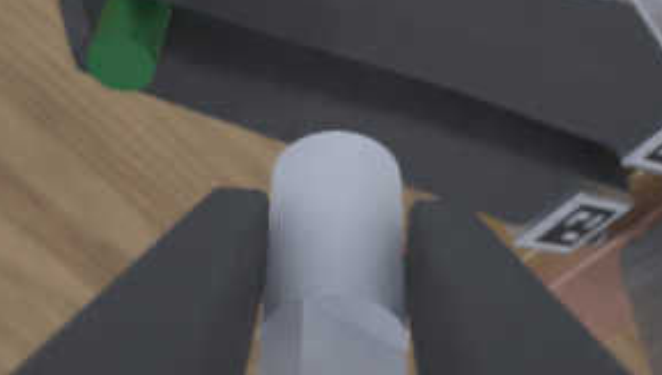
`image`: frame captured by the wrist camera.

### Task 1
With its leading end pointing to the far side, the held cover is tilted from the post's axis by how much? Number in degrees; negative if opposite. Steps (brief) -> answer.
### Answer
Leading end at [336, 177]
20 mm back along its center line: [333, 310]
If it were straight, that would be at [330, 306]
The difference has a component of 3.9 px to the far side
At about 6.59 px/mm, that's 3.9 / 6.59 = 0.6 mm
Its rear end leans asin(0.6 / 20) = 2° that way, so its leading end points to the near side
=> -2

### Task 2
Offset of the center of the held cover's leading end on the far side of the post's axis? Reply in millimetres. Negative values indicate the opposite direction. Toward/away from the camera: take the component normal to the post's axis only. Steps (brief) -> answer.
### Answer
Leading end at [336, 177], post at [120, 64]
Gap along the axis ≈ 0.8 mm
Pushed straight on, it lands at [336, 173]
Its miss has a component of 70.0 px to the far side
Scale that way ≈ 6.82 px/mm
Offset = 70.0 / 6.82 = 10.3 mm
=> 10.3

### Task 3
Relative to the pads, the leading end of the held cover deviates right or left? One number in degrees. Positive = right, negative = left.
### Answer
-1

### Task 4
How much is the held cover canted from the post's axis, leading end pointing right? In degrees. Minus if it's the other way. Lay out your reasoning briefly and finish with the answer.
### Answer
Leading end at [336, 177]
20 mm back along its center line: [333, 310]
If it were straight, that would be at [330, 306]
The difference has a component of 4.9 px right
At about 9.63 px/mm, that's 4.9 / 9.63 = 0.5 mm
Its rear end leans asin(0.5 / 20) = 1° that way, so its leading end points left
=> -1

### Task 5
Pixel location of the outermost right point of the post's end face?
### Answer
[154, 70]

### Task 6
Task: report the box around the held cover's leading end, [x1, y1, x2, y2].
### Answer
[273, 129, 400, 222]

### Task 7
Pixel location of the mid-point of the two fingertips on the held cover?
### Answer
[336, 241]

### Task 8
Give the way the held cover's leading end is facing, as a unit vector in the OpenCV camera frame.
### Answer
[0.03, -0.67, 0.74]

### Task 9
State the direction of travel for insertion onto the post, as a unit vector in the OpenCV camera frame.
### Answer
[0.05, -0.65, 0.76]

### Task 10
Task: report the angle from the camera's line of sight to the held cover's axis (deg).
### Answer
43°

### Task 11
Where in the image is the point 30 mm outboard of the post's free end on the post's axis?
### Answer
[56, 262]

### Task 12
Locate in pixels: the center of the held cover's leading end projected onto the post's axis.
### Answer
[118, 68]

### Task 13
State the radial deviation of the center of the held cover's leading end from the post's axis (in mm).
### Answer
28.2 mm
